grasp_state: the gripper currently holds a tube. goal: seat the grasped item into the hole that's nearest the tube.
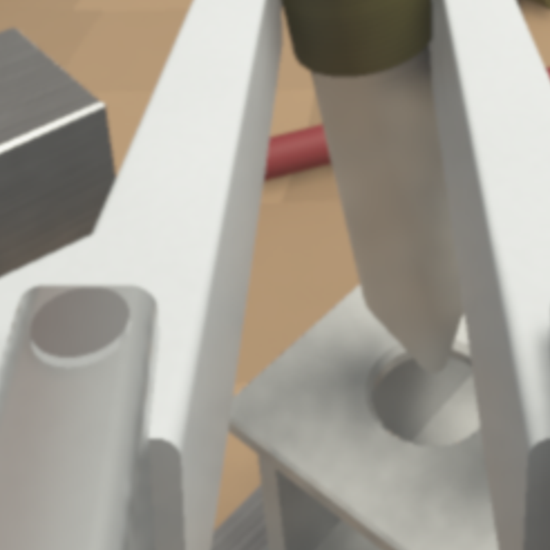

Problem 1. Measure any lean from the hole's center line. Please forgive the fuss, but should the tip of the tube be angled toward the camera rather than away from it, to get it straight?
Yes

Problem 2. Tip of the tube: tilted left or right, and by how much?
Right by 7°

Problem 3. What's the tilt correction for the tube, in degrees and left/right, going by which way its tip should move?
7° left
